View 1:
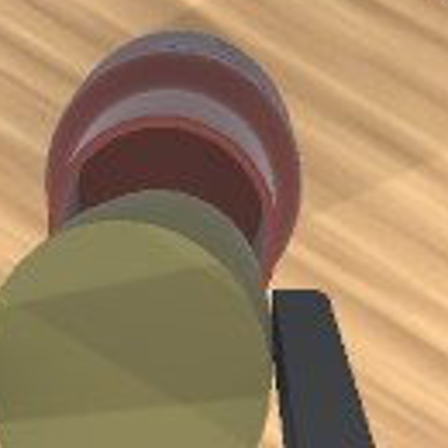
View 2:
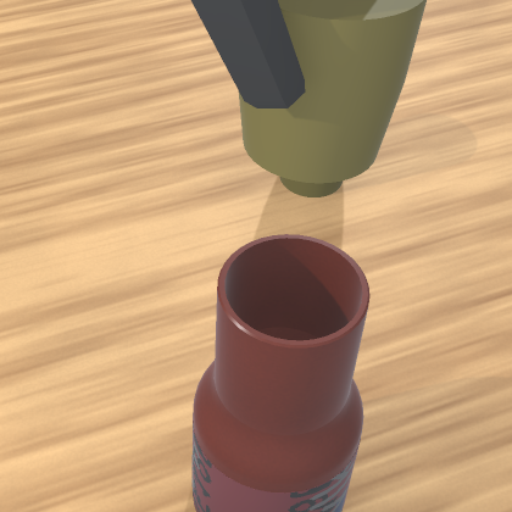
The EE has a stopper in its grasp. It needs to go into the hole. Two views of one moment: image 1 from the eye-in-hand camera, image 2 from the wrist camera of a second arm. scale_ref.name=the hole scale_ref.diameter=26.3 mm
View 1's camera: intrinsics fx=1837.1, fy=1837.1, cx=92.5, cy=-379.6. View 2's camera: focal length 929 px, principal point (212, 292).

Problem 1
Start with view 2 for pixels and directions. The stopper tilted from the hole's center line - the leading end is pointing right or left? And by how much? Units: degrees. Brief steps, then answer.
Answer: Leading end at (310, 143)
20 mm back along its center line: (325, 28)
If it were straight, that would be at (323, 35)
The difference has a component of 1.3 px right
At about 6.89 px/mm, that's 1.3 / 6.89 = 0.2 mm
Its rear end leans asin(0.2 / 20) = 1° that way, so its leading end points left
=> Left, 1°

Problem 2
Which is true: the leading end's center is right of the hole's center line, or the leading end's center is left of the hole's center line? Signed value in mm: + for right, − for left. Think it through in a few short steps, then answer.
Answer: Leading end at (310, 143), hole at (293, 286)
Gap along the axis ≈ 36.0 mm
Pushed straight in, it lands at (291, 291)
Its miss has a component of 1.2 px left
Scale that way ≈ 5.27 px/mm
Offset = 1.2 / 5.27 = 0.2 mm
=> -0.2

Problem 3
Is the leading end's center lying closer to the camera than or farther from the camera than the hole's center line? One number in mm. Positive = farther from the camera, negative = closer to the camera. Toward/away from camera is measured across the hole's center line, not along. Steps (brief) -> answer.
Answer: Leading end at (310, 143), hole at (293, 286)
Gap along the axis ≈ 36.0 mm
Pushed straight in, it lands at (291, 291)
Its miss has a component of 5.1 px closer to the camera
Scale that way ≈ 3.89 px/mm
Offset = 5.1 / 3.89 = 1.3 mm
=> -1.3

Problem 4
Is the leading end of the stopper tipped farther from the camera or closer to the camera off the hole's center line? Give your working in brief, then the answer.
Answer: If it were straight, the stopper would be seen about 51° from end-on
It's seen about 57° from end-on
Its rear end leans 57 - 51 = 6° farther from the camera, so its leading end points closer to the camera
=> Closer

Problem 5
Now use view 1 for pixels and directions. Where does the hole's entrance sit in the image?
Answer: (162, 234)

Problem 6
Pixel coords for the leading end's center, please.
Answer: (162, 293)

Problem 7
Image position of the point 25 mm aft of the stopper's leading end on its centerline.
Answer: (128, 362)

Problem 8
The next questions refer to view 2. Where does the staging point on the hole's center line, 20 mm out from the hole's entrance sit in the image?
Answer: (303, 210)

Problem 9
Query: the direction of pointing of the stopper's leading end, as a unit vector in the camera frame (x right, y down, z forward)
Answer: [-0.04, 0.73, 0.68]

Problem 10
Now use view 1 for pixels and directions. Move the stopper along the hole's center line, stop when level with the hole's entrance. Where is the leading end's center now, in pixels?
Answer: (172, 230)

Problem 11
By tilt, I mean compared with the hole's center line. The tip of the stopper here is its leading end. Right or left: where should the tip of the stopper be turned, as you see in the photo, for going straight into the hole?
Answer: left

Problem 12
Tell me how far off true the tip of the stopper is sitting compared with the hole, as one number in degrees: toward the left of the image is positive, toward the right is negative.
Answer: -5°
